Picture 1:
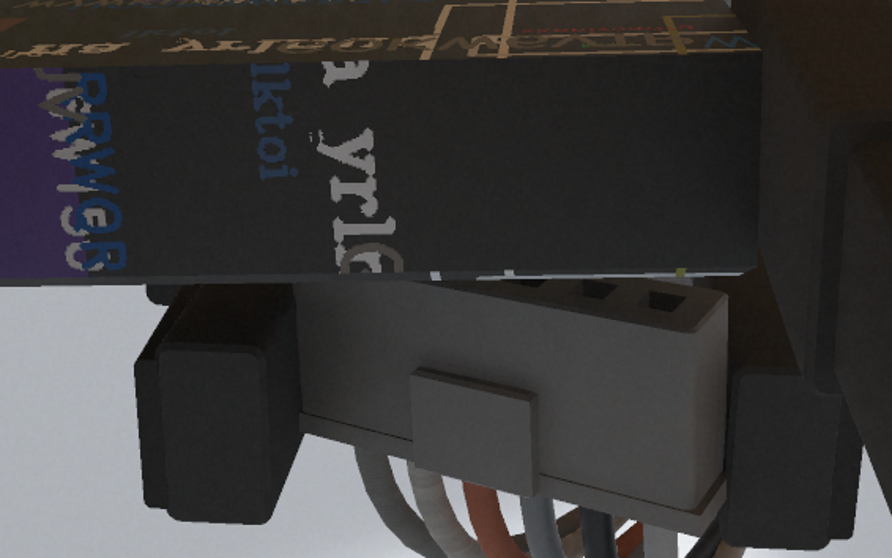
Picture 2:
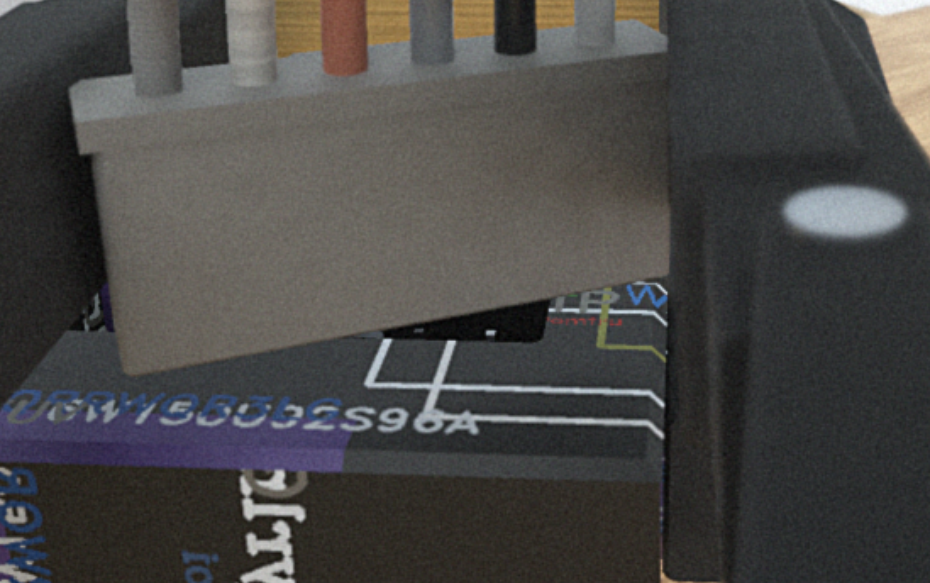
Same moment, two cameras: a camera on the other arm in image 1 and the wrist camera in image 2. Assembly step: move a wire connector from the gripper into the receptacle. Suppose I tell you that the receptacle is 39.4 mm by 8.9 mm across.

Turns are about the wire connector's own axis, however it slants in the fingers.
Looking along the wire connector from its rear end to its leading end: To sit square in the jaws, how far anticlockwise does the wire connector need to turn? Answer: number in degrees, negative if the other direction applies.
-25
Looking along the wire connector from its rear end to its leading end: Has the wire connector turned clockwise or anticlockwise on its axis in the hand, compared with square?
Anticlockwise
